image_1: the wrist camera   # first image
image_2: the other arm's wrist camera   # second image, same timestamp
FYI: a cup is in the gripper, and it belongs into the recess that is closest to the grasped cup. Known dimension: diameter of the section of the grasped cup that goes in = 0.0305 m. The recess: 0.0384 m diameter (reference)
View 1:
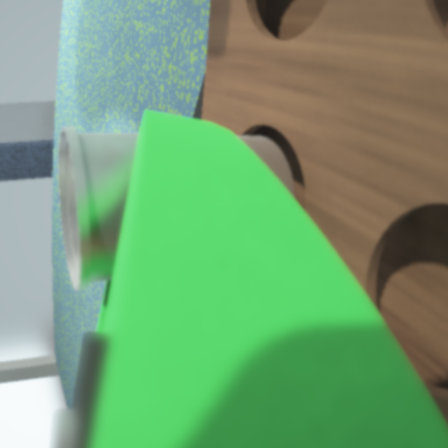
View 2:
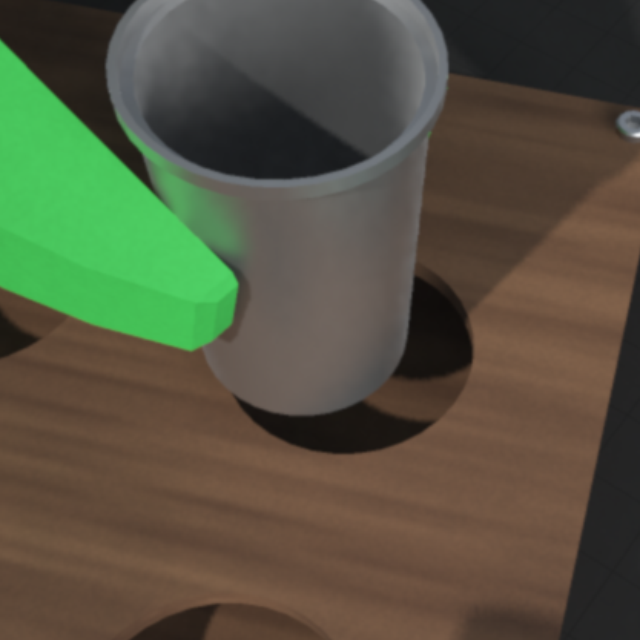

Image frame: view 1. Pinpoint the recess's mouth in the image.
[261, 191]
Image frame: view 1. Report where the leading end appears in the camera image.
[259, 193]
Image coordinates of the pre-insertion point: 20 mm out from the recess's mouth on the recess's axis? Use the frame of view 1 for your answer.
[200, 196]
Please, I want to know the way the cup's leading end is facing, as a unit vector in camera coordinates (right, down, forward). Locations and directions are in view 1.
[0.95, -0.08, 0.32]
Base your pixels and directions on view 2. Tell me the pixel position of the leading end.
[304, 328]
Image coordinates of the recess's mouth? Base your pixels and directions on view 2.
[348, 345]
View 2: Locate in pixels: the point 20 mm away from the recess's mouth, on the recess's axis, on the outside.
[339, 261]
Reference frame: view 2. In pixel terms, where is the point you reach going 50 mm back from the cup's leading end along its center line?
[279, 65]
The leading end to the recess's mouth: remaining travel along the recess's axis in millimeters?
5 mm
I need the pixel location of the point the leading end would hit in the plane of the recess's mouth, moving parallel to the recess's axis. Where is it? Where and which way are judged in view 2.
[308, 347]
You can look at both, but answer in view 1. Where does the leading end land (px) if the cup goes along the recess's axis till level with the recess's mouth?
[274, 191]
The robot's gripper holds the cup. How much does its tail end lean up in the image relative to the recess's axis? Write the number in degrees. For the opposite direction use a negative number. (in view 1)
1
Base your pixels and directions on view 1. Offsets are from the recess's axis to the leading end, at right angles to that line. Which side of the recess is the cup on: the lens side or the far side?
the lens side
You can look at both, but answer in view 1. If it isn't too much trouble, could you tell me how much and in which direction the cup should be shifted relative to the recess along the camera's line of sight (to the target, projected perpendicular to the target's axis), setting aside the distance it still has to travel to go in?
6 mm away from the camera
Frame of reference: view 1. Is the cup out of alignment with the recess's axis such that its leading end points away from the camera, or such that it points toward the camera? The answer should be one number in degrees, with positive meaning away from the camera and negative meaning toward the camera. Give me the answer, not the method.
-2
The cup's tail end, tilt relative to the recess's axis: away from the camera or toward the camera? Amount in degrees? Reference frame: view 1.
Away, 2 deg
